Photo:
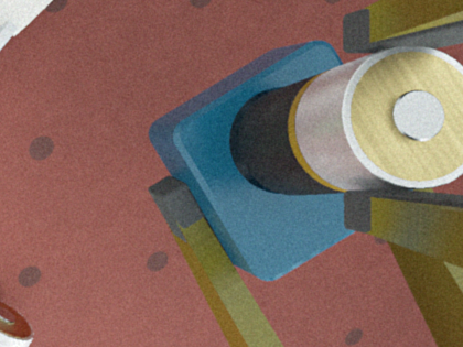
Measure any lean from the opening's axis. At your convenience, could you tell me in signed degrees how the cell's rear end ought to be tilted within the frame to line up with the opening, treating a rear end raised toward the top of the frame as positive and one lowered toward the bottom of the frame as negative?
-7°
